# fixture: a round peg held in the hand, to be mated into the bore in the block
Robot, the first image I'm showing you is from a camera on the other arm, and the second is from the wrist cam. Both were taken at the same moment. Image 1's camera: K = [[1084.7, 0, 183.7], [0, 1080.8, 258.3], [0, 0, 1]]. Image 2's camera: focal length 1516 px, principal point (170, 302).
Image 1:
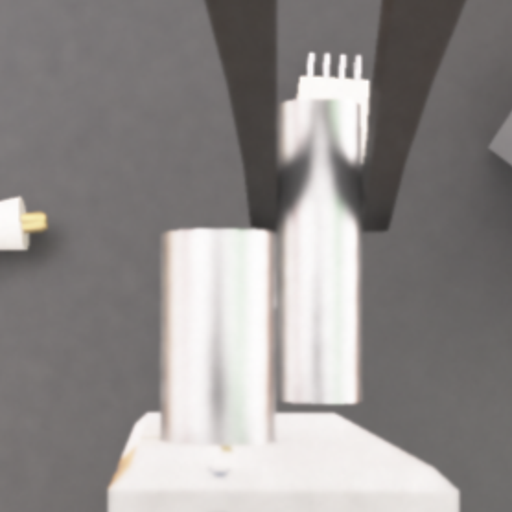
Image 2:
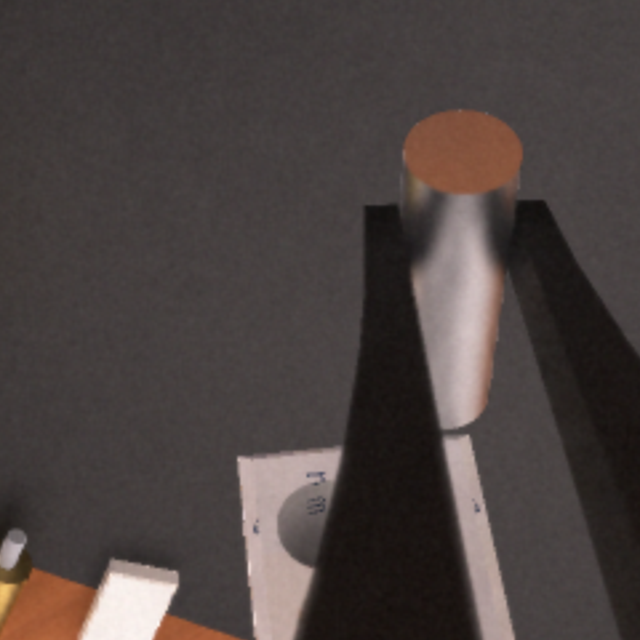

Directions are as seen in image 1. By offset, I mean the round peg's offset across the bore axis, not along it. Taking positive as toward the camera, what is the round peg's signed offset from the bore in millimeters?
-18.0 mm
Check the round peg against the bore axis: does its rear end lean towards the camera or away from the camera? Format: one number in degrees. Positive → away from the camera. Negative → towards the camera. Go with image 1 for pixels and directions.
0
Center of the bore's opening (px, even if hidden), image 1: (210, 419)
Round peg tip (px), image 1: (319, 400)
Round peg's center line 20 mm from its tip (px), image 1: (319, 259)
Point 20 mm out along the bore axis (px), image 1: (211, 260)
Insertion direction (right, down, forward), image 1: [-0.01, 1.00, -0.06]
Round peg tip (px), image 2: (439, 389)
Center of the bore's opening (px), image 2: (328, 524)
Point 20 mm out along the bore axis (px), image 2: (328, 429)
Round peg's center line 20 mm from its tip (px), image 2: (449, 287)
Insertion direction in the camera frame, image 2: [0.08, 0.62, 0.78]
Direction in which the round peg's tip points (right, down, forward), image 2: [0.08, 0.62, 0.78]
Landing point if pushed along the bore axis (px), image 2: (439, 395)
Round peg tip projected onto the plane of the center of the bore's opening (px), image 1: (319, 410)
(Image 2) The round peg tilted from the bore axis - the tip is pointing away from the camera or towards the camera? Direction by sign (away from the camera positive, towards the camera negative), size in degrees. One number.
0
